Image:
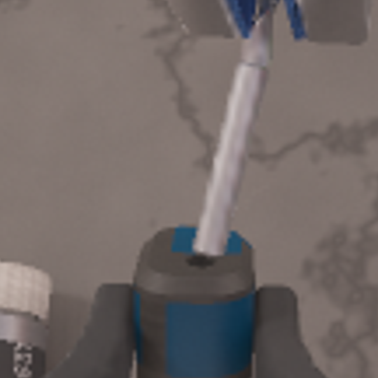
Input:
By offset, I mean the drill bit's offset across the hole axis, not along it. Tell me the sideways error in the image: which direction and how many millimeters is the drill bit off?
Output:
Right, 1 mm
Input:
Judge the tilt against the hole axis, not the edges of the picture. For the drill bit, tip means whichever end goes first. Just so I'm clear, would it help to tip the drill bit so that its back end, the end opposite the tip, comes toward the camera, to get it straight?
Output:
Yes
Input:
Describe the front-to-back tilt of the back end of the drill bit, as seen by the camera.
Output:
Leaning away from the camera
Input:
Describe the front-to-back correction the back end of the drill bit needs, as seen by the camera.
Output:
Leaning toward the camera
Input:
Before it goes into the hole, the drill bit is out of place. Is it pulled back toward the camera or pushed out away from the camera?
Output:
Pulled back
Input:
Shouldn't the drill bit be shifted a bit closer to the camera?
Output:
No
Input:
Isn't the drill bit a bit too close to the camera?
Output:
Yes
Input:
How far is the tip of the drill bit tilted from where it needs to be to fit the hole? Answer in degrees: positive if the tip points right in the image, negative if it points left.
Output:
-13°
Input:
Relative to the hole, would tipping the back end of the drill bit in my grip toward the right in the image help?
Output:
No
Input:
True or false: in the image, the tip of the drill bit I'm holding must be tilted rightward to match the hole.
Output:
True
